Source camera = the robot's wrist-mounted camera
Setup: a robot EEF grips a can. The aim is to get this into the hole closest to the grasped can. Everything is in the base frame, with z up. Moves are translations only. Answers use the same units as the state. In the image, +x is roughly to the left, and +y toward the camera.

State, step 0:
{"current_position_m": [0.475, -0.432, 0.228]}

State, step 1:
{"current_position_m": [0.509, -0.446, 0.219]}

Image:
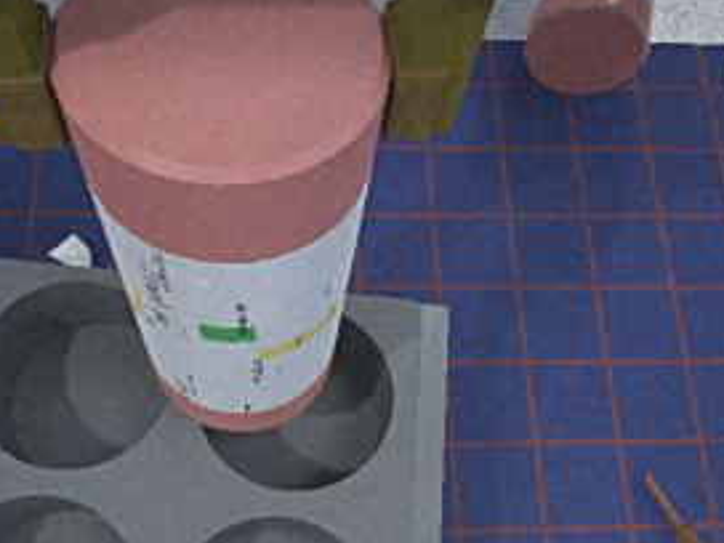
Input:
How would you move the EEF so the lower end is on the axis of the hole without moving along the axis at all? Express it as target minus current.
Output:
[-0.019, 0.016, 0.000]

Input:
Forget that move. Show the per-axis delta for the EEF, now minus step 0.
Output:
[0.034, -0.014, -0.009]

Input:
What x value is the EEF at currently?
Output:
0.509
